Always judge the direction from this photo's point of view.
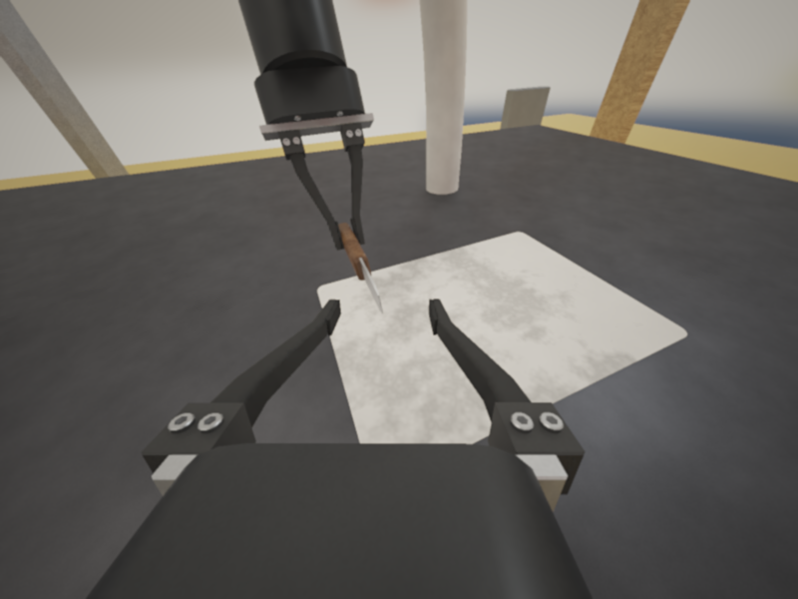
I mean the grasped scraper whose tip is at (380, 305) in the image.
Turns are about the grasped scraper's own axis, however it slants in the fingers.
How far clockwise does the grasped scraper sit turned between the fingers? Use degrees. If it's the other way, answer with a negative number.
-5
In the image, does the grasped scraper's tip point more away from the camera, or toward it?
Toward
